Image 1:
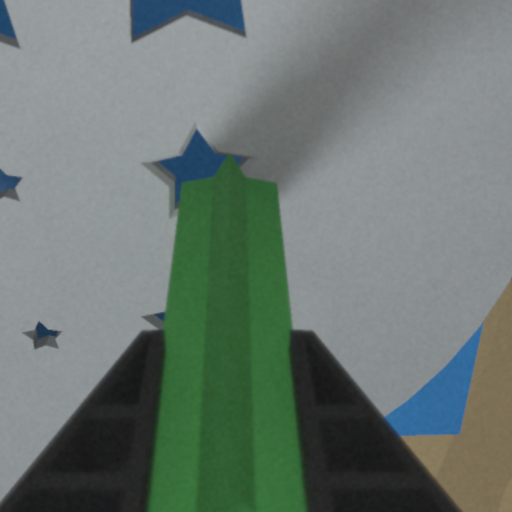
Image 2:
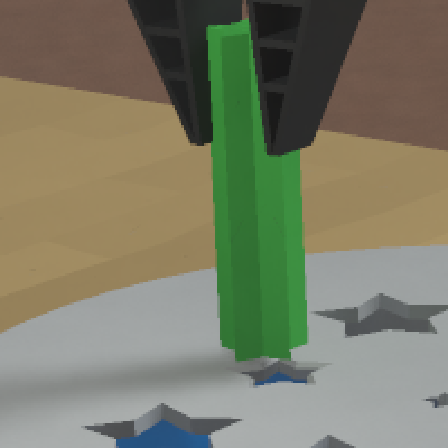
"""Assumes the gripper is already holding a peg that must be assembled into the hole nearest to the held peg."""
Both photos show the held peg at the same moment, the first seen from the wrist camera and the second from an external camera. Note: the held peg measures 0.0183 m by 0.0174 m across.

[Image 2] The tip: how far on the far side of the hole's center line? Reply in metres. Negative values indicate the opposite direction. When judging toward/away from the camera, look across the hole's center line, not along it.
0.0054
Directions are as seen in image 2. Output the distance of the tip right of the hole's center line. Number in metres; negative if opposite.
-0.0031
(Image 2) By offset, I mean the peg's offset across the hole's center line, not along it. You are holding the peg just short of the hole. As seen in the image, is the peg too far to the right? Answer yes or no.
No
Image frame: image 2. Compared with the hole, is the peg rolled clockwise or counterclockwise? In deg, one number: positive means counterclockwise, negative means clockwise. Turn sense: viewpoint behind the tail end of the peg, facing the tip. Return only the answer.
-3
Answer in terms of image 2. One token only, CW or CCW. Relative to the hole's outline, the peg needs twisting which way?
CCW
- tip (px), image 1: (229, 195)
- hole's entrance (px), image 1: (200, 176)
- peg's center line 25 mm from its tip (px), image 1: (228, 278)
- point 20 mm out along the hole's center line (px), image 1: (195, 236)
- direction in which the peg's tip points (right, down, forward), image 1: [0.01, -0.54, 0.84]
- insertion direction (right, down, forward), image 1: [0.01, -0.54, 0.84]
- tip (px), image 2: (264, 349)
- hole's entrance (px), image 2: (279, 371)
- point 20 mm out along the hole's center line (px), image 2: (275, 277)
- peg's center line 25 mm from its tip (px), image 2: (258, 232)
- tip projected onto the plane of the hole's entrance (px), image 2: (264, 363)
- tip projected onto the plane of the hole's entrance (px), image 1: (229, 187)
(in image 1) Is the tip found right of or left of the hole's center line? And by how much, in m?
0.0058 m right
